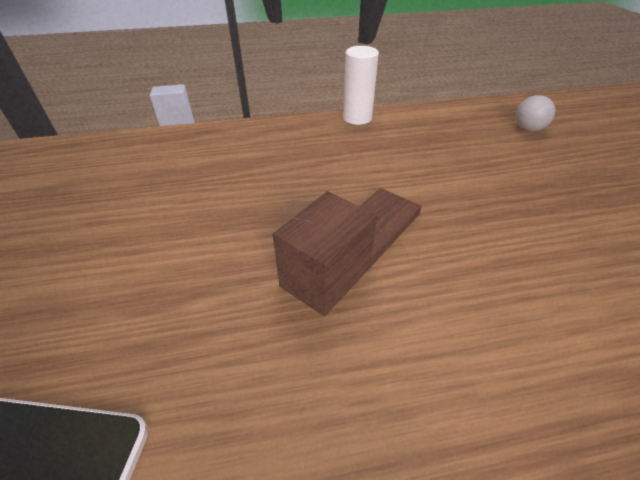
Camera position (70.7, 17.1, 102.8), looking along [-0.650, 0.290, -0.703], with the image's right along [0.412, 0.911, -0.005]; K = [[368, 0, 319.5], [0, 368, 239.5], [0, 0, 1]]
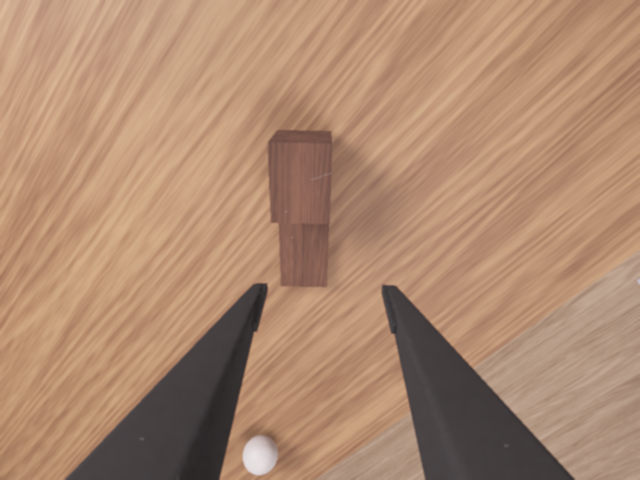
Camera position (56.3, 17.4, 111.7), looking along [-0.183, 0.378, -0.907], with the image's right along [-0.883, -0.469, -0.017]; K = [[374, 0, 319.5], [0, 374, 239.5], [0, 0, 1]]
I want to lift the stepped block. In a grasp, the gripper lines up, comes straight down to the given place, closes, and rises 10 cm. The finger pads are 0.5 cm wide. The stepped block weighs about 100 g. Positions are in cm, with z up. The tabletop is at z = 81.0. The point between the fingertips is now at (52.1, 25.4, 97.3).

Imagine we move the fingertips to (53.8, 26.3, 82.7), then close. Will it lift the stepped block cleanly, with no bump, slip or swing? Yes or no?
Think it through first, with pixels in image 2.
Open fingertips: (270, 189) and (333, 189)
Their height above the table: 1.7 cm
Way in: clear.
The fingers overlap it by 3.7 cm from their tips.
Width at the pads: 4.3 cm
Once gripped, the pads press on it head-on.
Weight: about 100 g
Center of mass: (302, 191), 0.1 cm horizontally from the middle of where it's gripped
The pads can hold that.
Answer: Yes

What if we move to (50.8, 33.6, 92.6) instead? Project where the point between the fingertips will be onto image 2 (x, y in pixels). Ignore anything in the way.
(283, 350)

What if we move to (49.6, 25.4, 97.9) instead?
(372, 316)

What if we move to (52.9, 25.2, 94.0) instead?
(313, 244)

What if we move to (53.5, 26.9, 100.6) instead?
(273, 347)

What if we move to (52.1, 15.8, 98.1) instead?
(460, 84)

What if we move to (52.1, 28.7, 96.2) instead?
(294, 323)

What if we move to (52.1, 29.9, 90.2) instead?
(293, 280)

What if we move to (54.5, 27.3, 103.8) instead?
(224, 418)
